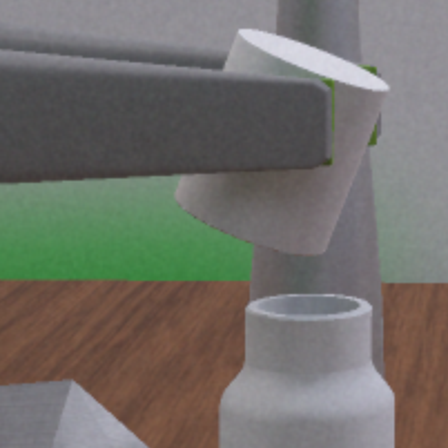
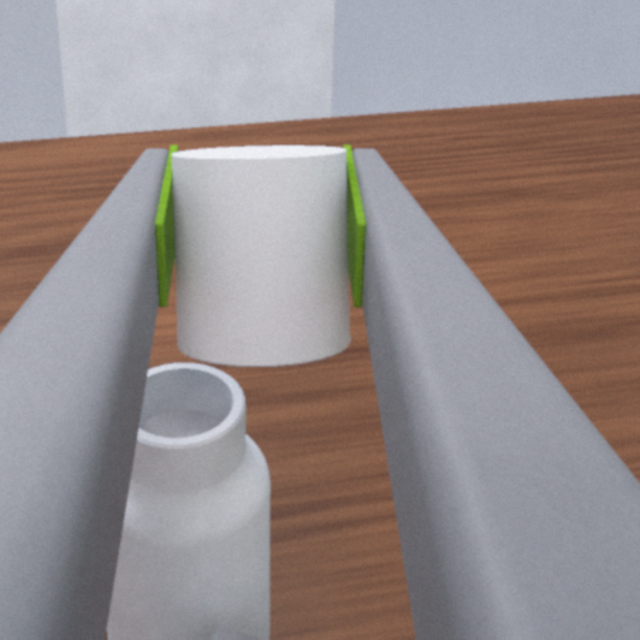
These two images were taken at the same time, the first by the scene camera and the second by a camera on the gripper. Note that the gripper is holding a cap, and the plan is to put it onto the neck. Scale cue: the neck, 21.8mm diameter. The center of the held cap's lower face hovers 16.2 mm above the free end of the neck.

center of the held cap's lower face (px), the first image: [250, 223]
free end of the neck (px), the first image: [308, 305]
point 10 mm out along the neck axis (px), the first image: [309, 248]
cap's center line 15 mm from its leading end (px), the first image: [282, 140]
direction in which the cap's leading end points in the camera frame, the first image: [-0.37, 0.92, 0.09]
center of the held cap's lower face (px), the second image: [263, 343]
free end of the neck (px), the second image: [179, 401]
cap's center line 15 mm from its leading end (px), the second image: [261, 246]
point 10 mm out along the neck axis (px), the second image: [177, 351]
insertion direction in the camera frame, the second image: [0.00, 0.92, 0.40]
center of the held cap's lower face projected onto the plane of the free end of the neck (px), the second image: [263, 426]
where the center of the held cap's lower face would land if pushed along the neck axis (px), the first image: [249, 319]
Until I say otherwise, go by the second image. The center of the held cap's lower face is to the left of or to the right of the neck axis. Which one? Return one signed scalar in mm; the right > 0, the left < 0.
13.6
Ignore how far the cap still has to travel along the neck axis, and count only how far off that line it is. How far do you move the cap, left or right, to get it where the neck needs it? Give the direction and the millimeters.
13.6 mm left
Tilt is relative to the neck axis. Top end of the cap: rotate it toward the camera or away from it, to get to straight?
Toward
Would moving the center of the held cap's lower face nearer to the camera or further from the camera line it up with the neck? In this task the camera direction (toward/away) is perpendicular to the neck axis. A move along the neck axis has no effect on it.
further
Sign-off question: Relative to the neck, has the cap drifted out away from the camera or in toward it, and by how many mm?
In toward the camera, 6.9 mm
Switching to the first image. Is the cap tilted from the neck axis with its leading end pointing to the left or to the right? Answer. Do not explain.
left
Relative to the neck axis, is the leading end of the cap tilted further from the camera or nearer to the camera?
further
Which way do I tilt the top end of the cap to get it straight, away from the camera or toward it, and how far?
Away from the camera, 5 degrees
